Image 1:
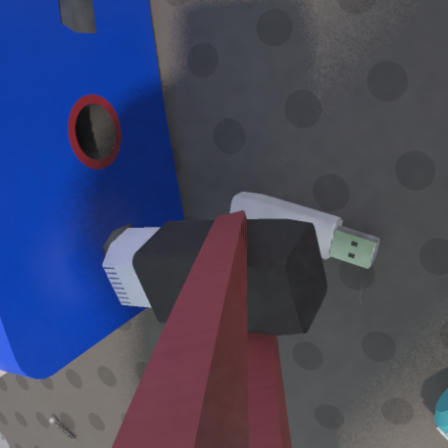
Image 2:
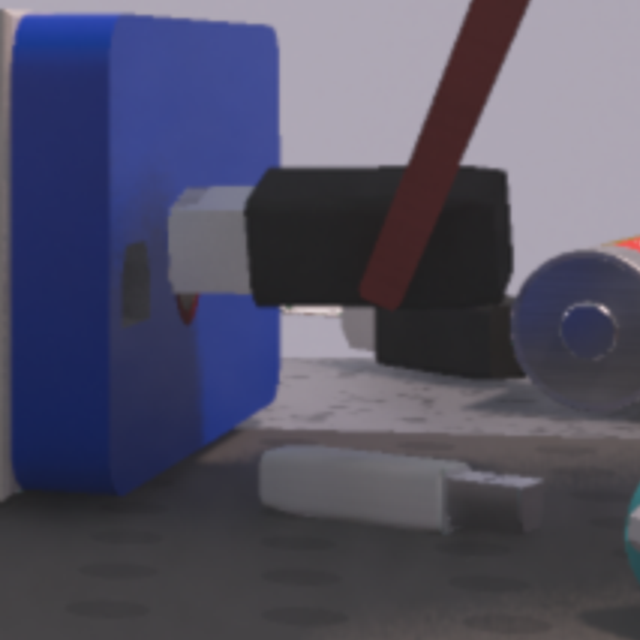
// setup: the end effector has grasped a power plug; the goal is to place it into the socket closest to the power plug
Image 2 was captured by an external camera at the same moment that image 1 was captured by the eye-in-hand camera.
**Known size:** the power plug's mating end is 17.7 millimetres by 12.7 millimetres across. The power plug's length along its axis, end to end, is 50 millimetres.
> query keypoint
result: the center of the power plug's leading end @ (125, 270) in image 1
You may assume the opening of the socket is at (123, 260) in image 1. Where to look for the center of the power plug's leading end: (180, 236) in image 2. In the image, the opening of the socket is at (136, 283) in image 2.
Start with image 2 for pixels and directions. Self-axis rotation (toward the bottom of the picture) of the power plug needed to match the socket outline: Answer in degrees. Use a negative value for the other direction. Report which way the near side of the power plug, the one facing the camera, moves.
-15
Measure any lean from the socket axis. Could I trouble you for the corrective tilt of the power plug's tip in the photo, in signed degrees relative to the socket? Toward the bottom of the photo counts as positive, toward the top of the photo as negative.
-2°
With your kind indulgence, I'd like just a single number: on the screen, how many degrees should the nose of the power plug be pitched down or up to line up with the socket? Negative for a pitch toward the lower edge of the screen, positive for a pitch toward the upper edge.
+2°
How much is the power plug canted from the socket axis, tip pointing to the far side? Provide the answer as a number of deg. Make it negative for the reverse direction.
1
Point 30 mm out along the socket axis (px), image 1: (214, 259)
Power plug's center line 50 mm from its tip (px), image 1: (306, 277)
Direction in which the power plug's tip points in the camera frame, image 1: [-0.91, -0.04, 0.42]
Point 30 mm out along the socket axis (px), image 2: (323, 290)
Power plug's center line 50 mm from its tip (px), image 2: (501, 235)
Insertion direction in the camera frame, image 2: [-0.94, 0.01, 0.35]
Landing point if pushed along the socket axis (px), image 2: (136, 235)
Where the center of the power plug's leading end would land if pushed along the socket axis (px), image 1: (105, 270)
